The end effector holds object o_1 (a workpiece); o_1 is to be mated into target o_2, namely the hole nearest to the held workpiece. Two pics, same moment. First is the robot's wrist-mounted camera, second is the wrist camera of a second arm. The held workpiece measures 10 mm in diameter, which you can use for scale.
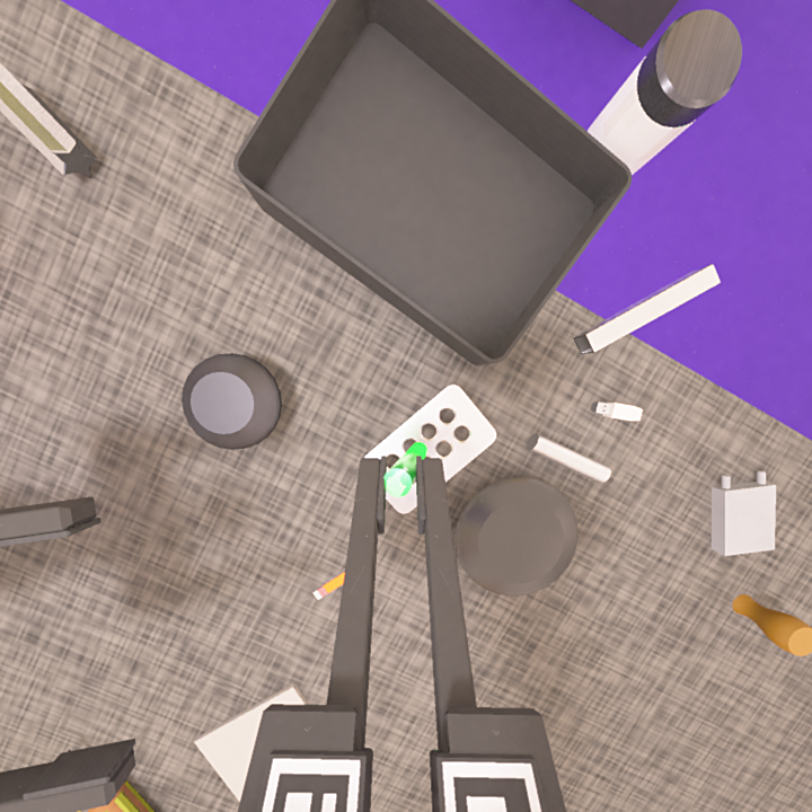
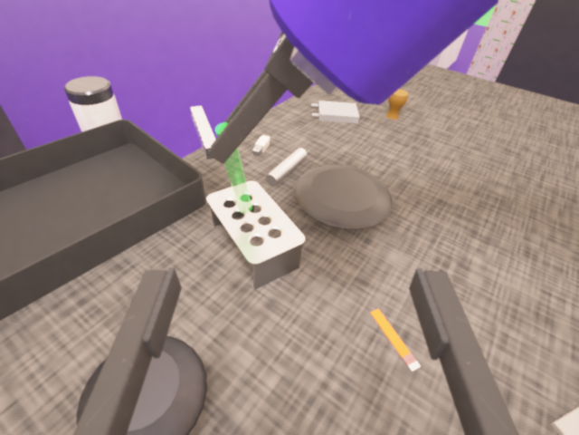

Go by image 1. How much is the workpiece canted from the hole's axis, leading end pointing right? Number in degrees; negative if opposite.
12.0
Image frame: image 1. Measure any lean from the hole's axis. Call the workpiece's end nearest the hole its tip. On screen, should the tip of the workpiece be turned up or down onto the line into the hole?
up
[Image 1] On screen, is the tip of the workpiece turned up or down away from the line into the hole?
down
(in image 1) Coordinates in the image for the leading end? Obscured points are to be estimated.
(419, 449)
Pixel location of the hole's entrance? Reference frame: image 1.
(410, 446)
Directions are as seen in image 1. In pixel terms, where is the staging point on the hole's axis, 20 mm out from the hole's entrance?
(413, 454)
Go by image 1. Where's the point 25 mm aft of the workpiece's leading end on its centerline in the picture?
(414, 456)
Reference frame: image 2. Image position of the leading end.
(245, 208)
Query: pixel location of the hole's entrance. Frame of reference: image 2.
(246, 226)
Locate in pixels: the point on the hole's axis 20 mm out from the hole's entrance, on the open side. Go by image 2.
(246, 208)
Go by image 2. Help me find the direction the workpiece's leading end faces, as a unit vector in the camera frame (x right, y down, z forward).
[0.05, 0.56, 0.82]
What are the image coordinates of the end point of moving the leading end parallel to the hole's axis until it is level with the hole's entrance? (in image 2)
(246, 223)
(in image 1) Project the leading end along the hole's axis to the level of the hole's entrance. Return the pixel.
(416, 444)
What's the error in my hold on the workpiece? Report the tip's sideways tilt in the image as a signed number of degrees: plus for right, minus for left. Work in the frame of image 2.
7.5°
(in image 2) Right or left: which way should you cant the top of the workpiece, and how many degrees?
Right, 7.5 degrees
